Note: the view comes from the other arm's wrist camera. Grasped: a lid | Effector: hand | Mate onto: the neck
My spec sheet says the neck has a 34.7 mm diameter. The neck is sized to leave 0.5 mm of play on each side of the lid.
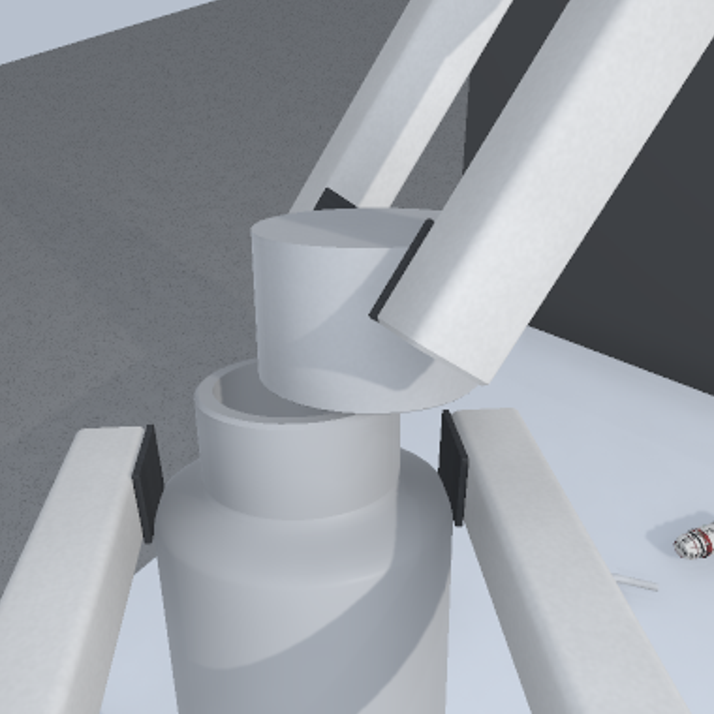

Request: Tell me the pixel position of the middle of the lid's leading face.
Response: (368, 369)

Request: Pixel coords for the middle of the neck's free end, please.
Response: (297, 383)

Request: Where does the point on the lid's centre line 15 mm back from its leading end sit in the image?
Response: (369, 284)

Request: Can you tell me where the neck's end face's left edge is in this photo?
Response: (199, 386)

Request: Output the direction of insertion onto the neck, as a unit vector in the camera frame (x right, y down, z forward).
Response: [0.04, 0.94, 0.35]

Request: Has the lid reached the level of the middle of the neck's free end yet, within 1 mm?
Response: Yes

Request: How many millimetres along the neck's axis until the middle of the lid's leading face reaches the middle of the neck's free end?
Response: 0.6 mm

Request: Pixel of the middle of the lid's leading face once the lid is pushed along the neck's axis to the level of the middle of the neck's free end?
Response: (368, 372)

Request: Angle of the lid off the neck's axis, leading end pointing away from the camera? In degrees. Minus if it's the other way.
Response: +1

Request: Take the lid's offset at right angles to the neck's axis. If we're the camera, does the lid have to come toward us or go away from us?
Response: toward us

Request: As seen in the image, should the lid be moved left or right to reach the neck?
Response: Left

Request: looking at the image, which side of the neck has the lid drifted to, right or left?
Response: right

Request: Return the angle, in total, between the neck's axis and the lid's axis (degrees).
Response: 2
